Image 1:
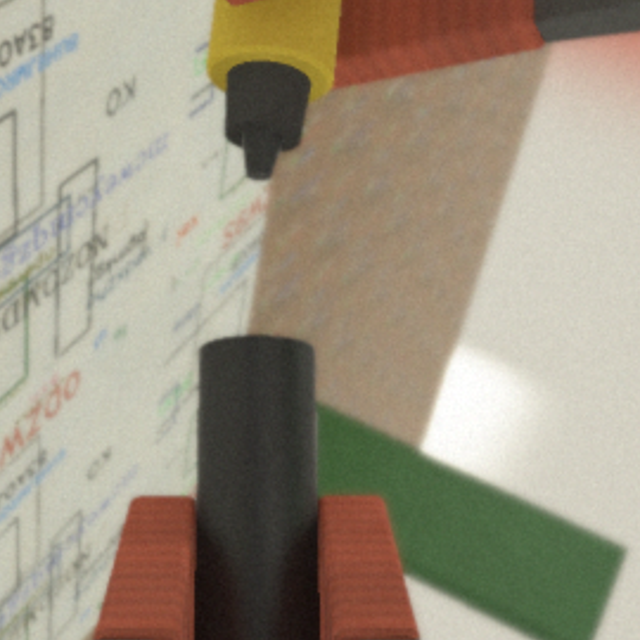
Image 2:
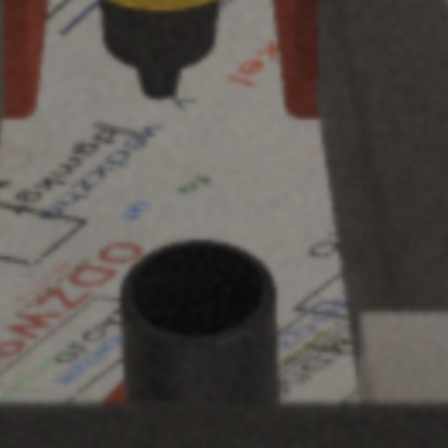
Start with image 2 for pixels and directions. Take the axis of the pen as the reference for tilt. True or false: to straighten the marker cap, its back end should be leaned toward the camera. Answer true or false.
false

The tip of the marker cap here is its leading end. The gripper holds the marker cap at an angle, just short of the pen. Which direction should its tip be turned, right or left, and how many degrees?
Right, 2.9 degrees

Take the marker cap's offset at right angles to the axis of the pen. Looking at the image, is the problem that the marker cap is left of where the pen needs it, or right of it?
It's right of it.
